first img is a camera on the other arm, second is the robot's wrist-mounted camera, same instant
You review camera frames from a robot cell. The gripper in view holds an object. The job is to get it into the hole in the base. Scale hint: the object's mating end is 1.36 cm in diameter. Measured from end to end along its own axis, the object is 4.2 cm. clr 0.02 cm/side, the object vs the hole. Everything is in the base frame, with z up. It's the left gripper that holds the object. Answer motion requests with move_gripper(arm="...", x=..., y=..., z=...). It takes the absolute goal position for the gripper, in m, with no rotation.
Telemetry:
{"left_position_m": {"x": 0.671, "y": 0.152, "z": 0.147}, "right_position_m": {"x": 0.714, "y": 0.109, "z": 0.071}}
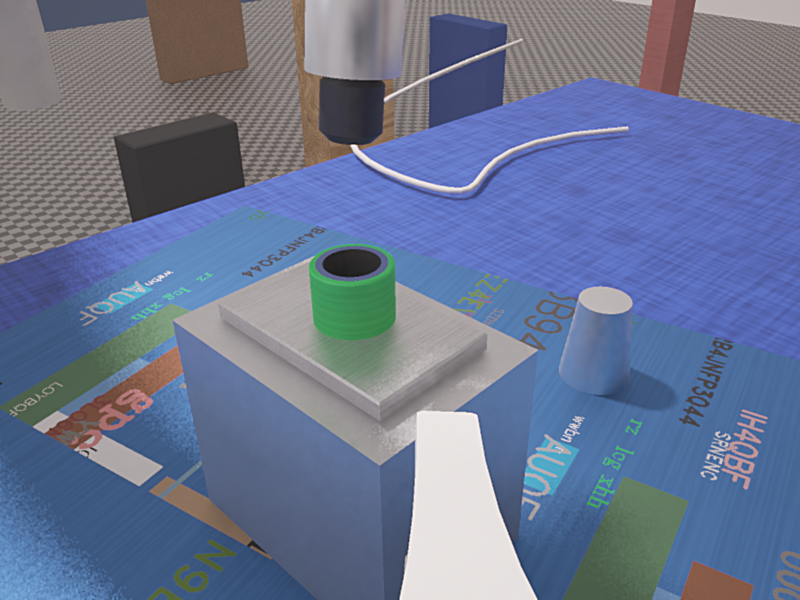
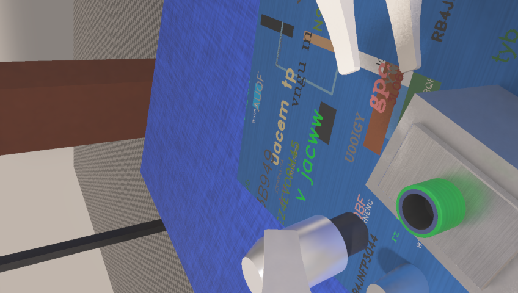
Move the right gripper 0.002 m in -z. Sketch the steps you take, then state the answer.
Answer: Now at {"x": 0.714, "y": 0.109, "z": 0.071}
Move by {"x": 0.000, "y": 0.000, "z": -0.002}
x: 0.714 + 0.000 = 0.714
y: 0.109 + 0.000 = 0.109
z: 0.071 - 0.002 = 0.069
So: move_gripper(arm="right", x=0.714, y=0.109, z=0.069)
